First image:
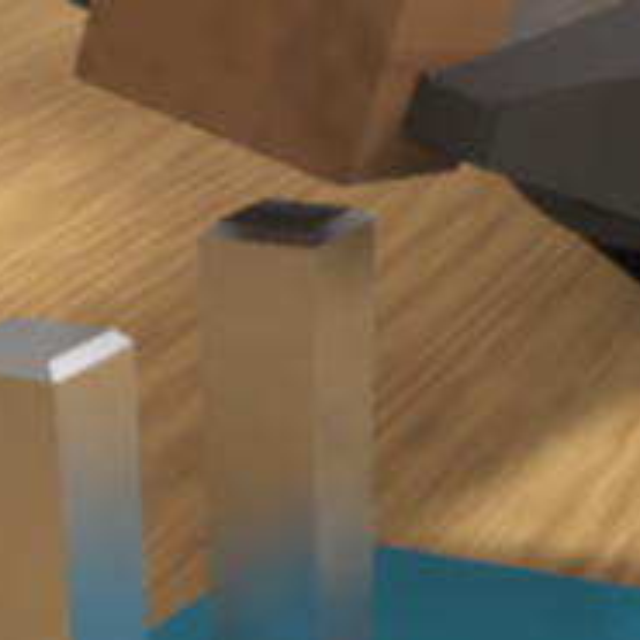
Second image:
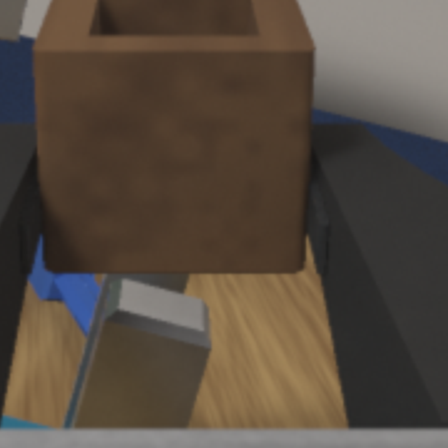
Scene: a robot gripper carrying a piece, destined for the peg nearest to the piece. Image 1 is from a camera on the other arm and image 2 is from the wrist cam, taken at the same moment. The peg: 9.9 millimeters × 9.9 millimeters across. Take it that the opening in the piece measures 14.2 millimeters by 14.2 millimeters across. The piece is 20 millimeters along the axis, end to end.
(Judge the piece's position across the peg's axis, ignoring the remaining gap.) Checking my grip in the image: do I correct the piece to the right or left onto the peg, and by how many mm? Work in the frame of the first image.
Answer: Right, 1.1 mm

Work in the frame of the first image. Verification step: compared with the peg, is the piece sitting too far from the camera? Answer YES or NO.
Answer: NO

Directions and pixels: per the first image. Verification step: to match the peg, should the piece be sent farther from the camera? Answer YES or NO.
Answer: YES

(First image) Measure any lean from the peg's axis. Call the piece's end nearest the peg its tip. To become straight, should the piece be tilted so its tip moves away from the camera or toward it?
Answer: It should be tilted so its tip moves away from the camera.

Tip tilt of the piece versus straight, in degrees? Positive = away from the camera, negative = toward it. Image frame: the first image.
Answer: -2°

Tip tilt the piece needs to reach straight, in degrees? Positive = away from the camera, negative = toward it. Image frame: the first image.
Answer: +2°

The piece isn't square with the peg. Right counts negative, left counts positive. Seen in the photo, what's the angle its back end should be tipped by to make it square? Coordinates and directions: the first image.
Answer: 18°

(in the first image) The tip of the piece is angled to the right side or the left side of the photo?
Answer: It is angled to the left side.

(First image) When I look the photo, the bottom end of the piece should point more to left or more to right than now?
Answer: right
